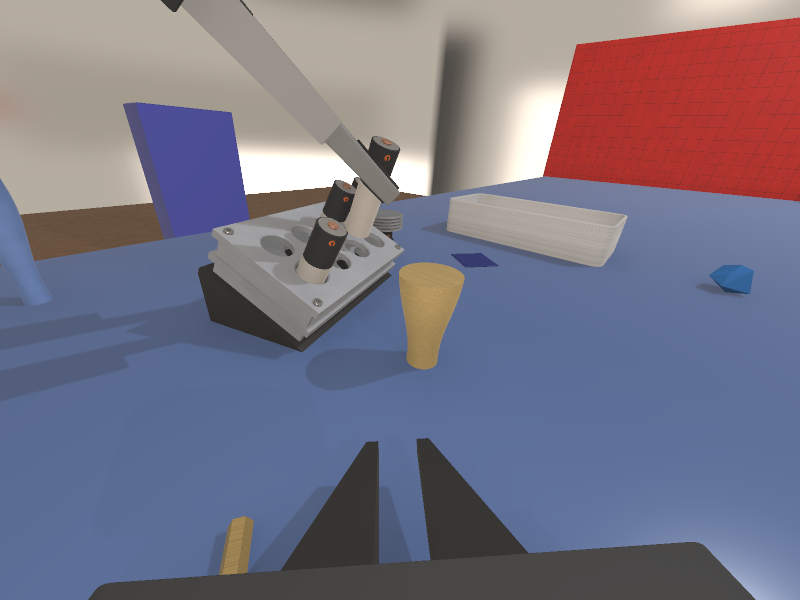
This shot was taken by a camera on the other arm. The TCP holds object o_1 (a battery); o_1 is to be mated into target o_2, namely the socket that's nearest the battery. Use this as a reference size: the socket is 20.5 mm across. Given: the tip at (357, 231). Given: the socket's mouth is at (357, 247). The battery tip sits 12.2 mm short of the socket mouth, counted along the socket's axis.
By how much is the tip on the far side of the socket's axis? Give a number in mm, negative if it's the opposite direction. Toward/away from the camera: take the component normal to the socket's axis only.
0

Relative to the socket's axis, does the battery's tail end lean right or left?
Left

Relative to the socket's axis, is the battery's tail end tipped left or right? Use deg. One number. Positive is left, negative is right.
+7

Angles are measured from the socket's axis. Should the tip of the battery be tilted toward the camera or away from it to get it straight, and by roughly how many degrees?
Toward the camera, 6°

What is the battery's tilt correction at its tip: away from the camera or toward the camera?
The tip needs 6° toward the camera.

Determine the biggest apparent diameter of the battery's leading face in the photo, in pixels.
25

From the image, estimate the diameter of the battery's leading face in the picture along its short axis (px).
13

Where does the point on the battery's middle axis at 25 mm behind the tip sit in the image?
(367, 201)

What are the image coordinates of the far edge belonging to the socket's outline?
(360, 241)

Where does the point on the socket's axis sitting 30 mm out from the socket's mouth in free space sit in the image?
(374, 215)

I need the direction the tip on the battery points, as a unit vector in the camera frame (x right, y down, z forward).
[-0.35, 0.67, 0.65]

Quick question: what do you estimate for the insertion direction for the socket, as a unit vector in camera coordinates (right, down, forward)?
[-0.47, 0.68, 0.56]

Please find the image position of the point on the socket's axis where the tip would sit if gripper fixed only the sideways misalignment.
(364, 234)

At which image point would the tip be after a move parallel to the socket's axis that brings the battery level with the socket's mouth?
(350, 243)
